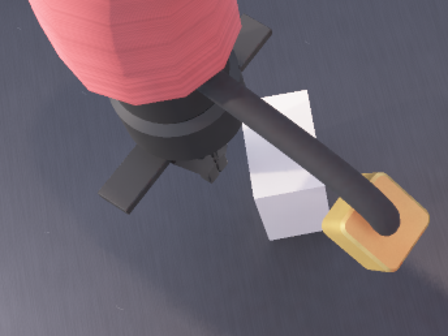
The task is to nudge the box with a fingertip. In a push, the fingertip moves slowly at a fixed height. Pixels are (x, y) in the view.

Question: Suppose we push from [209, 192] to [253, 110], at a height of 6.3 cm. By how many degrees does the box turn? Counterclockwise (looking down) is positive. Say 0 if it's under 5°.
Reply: -20
